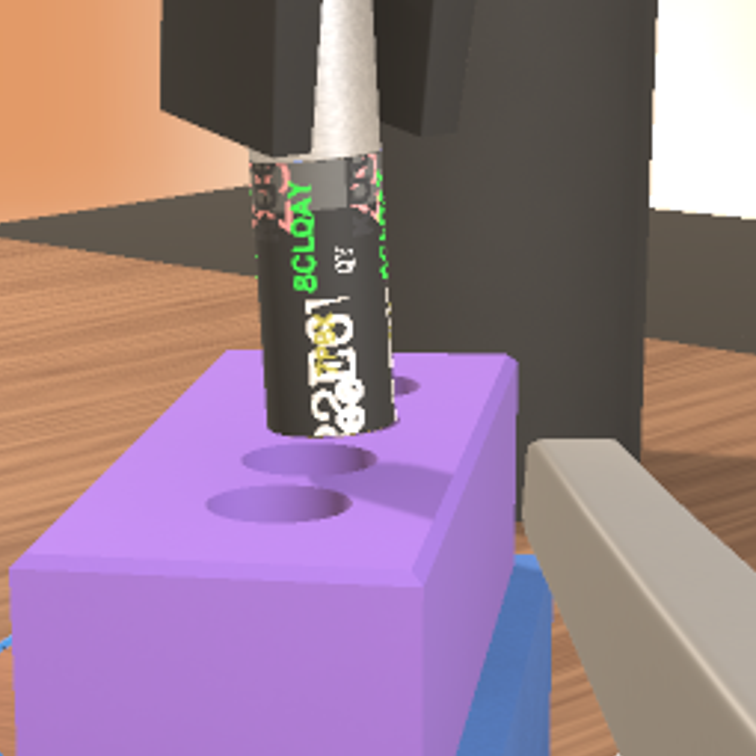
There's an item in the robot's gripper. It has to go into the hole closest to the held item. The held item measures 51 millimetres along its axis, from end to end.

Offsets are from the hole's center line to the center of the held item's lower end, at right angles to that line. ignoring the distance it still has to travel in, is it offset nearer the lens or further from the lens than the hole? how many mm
nearer the lens, 3.4 mm
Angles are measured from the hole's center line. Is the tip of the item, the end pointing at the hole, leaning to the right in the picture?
Yes
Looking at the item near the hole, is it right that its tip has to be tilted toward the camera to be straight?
No
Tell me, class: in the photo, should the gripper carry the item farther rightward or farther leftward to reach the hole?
It should carry it farther leftward.
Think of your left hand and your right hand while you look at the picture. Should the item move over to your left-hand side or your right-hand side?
It should move over to the left-hand side.
